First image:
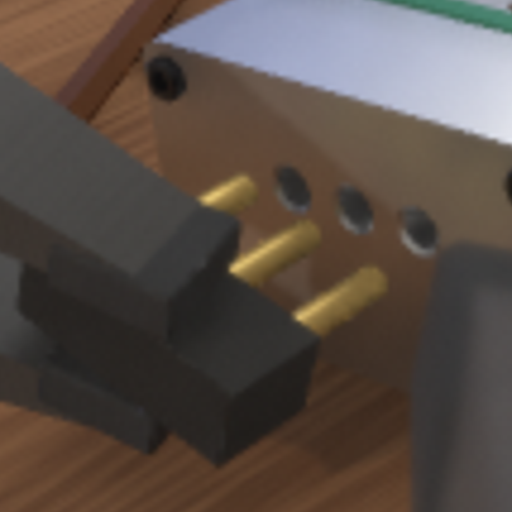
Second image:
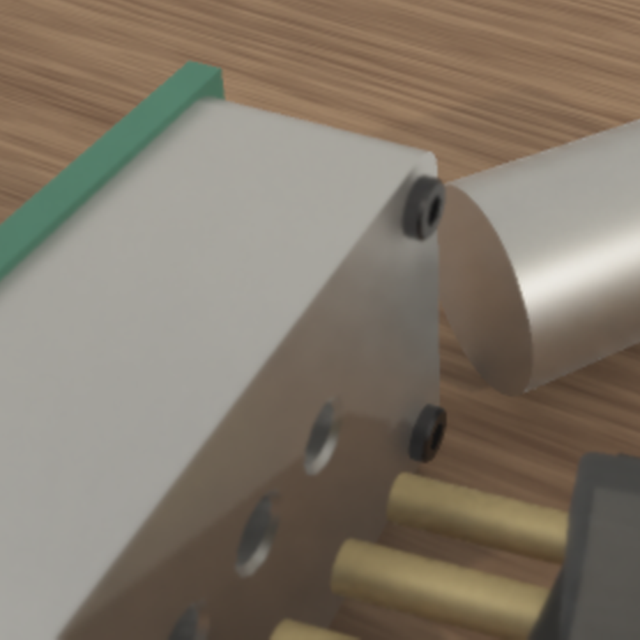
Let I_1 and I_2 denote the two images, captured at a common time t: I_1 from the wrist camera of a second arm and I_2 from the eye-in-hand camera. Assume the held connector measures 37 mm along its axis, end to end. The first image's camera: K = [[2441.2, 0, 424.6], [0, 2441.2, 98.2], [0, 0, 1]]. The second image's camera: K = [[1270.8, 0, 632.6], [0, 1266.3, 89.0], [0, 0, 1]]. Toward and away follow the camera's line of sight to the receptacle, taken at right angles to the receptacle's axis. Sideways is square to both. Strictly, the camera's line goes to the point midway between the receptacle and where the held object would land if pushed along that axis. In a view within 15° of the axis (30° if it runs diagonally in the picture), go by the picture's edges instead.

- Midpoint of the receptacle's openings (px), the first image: [352, 209]
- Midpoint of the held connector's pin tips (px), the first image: [308, 234]
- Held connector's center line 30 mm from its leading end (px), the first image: [156, 329]
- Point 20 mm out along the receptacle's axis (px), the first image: [253, 271]
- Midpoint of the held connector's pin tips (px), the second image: [342, 566]
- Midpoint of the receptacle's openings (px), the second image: [259, 532]
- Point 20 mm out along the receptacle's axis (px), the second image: [466, 599]
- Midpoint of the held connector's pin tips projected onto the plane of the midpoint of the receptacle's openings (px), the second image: [256, 538]
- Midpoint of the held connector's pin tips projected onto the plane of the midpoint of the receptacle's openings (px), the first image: [349, 208]
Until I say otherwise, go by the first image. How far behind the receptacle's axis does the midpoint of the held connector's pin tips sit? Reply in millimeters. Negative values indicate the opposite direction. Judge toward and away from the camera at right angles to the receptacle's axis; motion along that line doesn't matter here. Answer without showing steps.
+0.5
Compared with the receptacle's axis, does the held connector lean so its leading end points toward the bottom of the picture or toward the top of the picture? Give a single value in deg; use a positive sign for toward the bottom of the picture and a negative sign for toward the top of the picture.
+0.1
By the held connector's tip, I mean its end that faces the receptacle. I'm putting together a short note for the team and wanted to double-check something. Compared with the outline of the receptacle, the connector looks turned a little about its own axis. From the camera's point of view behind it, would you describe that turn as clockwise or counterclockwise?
Clockwise
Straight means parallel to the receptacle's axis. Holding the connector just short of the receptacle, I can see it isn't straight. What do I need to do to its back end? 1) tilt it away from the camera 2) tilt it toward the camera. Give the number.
1
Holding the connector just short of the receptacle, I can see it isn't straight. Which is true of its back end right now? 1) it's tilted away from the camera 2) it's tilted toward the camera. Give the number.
2
